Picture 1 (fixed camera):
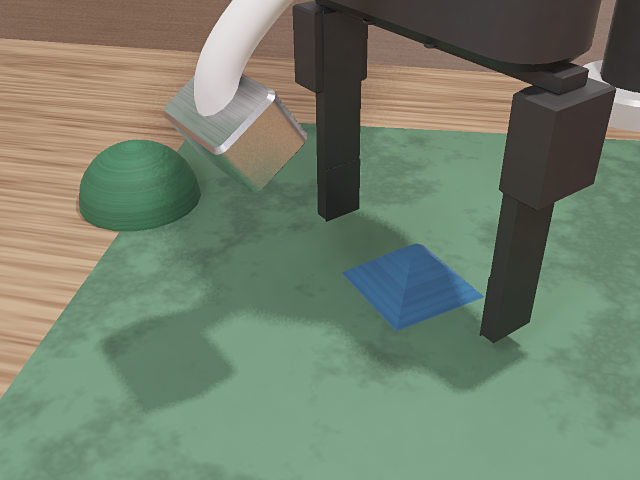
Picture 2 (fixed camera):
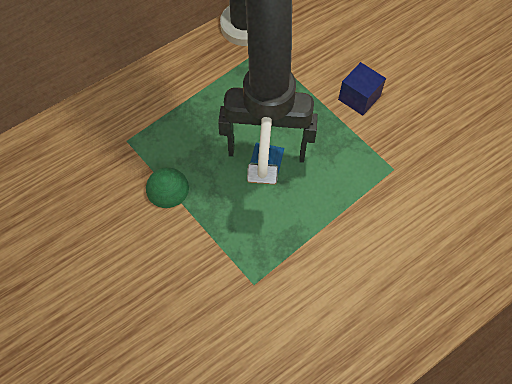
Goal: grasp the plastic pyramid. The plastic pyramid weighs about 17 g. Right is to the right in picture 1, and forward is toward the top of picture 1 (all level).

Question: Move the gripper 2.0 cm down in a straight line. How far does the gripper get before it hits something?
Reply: About 1.3 cm
